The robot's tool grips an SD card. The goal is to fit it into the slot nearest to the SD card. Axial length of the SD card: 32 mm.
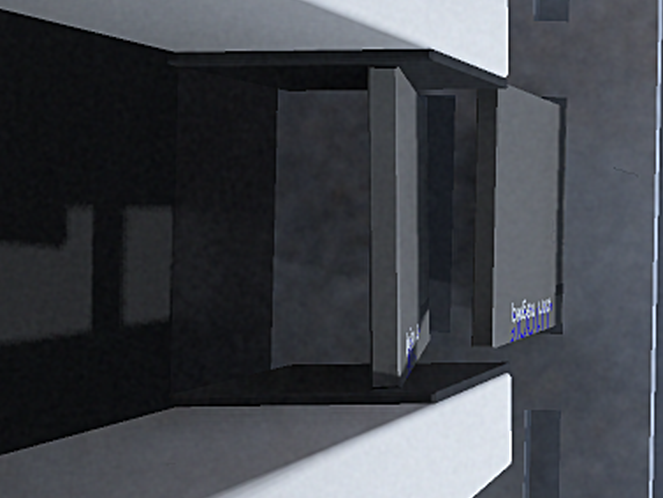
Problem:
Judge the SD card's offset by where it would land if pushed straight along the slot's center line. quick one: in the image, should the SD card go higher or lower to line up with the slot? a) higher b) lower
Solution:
a
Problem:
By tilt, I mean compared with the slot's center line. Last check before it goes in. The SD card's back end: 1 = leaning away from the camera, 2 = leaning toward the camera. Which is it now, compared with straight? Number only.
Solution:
2
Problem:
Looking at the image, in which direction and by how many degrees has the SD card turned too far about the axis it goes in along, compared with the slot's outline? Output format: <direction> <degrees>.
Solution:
counterclockwise 2
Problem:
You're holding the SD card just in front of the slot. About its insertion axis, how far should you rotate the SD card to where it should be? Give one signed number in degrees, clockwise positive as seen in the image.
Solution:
+2°
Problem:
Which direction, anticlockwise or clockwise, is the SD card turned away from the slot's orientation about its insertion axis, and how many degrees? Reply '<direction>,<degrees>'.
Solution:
anticlockwise,2
